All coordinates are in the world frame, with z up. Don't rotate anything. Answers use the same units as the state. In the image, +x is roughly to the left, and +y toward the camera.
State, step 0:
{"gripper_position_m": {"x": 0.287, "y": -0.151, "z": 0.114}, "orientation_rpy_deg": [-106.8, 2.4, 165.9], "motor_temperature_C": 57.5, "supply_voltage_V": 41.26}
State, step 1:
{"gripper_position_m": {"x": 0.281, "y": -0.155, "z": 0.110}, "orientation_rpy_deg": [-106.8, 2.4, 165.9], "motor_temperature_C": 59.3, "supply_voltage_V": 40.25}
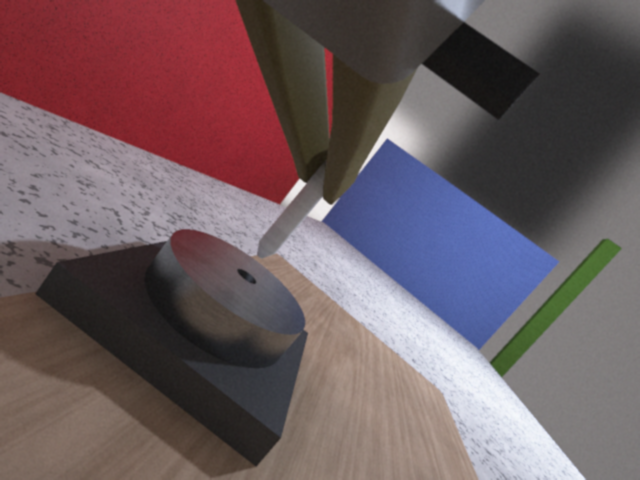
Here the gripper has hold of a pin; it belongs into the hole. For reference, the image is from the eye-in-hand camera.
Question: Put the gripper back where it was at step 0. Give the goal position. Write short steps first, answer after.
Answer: Now at {"x": 0.281, "y": -0.155, "z": 0.110}
Move by {"x": 0.006, "y": 0.004, "z": 0.004}
x: 0.281 + 0.006 = 0.287
y: -0.155 + 0.004 = -0.151
z: 0.110 + 0.004 = 0.114
So: {"x": 0.287, "y": -0.151, "z": 0.114}
